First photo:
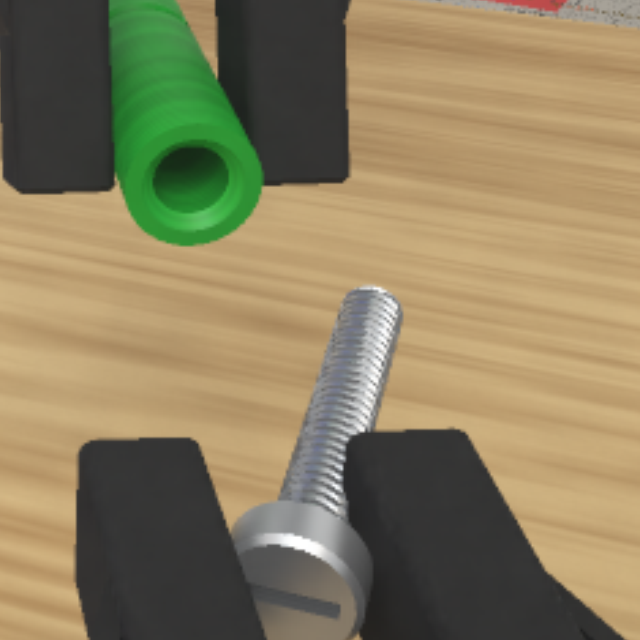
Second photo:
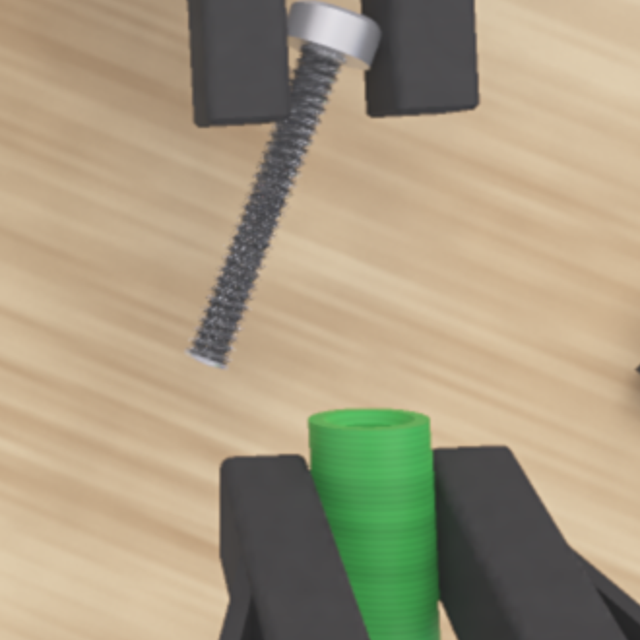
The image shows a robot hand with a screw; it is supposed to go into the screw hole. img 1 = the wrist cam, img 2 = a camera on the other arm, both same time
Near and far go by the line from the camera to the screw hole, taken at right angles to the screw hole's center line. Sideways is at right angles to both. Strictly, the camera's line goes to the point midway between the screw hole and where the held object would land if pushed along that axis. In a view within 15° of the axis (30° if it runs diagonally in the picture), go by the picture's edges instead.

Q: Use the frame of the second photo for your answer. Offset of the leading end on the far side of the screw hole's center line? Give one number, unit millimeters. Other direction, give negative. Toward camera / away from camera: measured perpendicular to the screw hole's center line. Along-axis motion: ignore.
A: 7.0
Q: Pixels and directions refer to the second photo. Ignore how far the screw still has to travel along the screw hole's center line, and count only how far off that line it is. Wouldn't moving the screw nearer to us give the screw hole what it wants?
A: Yes
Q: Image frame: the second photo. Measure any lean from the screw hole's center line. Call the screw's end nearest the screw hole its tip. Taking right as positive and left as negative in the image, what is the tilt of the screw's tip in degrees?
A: -23°
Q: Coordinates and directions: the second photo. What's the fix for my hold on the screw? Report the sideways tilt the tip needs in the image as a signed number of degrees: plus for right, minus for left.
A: 23°
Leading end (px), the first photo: [372, 310]
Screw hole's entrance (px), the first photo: [193, 185]
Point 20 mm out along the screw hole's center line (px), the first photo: [249, 313]
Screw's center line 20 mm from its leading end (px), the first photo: [332, 448]
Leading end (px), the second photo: [205, 362]
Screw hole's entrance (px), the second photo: [368, 418]
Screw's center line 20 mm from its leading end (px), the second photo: [275, 178]
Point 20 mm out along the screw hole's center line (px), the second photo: [357, 206]
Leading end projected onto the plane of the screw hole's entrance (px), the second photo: [207, 407]
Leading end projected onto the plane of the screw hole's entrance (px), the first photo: [356, 282]
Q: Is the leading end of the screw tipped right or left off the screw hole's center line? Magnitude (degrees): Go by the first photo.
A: Right, 21 deg
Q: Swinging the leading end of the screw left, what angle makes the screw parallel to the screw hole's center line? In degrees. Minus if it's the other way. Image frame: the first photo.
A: 21
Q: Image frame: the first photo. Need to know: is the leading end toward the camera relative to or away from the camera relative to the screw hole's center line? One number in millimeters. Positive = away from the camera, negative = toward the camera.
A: 14.6
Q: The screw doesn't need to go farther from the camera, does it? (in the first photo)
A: No, it doesn't.
